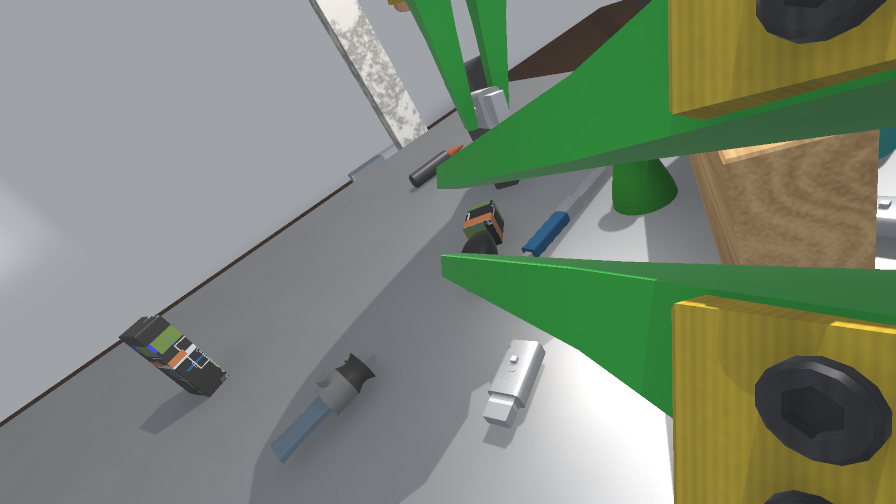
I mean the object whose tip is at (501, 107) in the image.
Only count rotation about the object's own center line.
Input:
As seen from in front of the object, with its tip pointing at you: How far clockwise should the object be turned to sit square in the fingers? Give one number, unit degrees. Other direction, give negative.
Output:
5
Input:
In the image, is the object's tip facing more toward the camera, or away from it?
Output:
toward
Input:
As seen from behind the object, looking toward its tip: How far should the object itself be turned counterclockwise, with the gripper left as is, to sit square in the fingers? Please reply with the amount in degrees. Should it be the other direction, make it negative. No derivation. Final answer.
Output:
5
